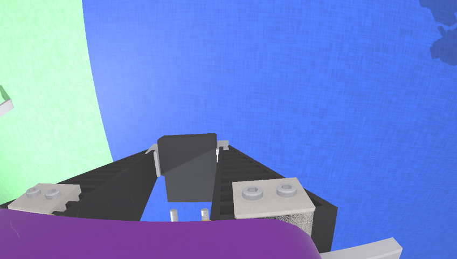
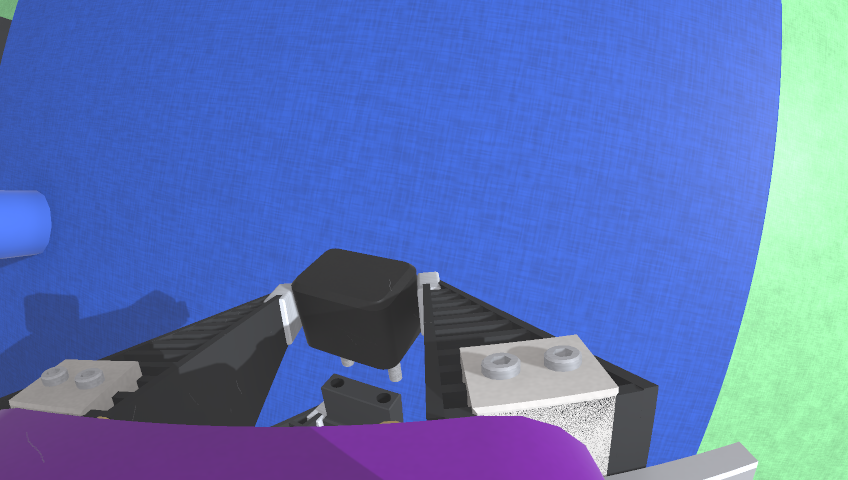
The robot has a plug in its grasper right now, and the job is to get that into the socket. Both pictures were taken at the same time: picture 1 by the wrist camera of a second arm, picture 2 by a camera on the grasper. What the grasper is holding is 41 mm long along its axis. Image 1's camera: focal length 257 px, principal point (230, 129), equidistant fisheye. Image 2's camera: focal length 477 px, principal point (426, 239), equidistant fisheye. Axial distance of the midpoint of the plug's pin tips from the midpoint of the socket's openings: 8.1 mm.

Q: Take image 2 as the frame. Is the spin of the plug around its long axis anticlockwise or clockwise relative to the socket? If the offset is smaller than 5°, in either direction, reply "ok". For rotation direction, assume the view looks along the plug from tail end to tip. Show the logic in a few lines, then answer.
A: Across its tip, its midline runs from (343, 361) to (401, 380)
Matched to the socket, that would run from (343, 362) to (401, 379)
So it's rolled about 1° clockwise
Final answer: ok

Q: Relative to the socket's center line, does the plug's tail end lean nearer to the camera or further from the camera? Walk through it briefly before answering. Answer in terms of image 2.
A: Tip at (371, 370)
30 mm back along its center line: (357, 302)
If it were straight, that would be at (362, 297)
The difference has a component of 3.8 px nearer to the camera
At about 1.71 px/mm, that's 3.8 / 1.71 = 2.2 mm
Its tail end leans asin(2.2 / 30) = 4° that way, so its tip points further from the camera
Final answer: Nearer

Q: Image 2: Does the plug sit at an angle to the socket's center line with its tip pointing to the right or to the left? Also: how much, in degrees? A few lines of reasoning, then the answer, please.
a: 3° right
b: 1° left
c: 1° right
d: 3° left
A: Tip at (371, 370)
30 mm back along its center line: (357, 302)
If it were straight, that would be at (362, 297)
The difference has a component of 5.7 px to the left
At about 3.25 px/mm, that's 5.7 / 3.25 = 1.8 mm
Its tail end leans asin(1.8 / 30) = 3° that way, so its tip points to the right
Final answer: a

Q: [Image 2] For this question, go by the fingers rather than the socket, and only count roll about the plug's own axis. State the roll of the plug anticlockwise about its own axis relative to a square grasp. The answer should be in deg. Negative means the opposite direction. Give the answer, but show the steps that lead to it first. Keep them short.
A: Across its tip, its midline runs from (343, 361) to (401, 380)
Square in the fingers, that would run from (338, 372) to (405, 368)
So it's rolled about 27° clockwise
Final answer: -27
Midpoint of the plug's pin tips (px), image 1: (188, 209)
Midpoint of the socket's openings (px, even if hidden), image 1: (193, 199)
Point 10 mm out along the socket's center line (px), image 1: (194, 214)
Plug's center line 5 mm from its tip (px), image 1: (189, 217)
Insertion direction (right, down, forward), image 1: [-0.05, -0.99, -0.14]
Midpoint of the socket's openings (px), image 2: (360, 390)
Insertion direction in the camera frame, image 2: [0.03, 0.91, 0.42]
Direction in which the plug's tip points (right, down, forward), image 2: [0.07, 0.86, 0.50]
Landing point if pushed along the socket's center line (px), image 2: (373, 387)
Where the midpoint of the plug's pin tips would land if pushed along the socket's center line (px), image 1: (187, 197)
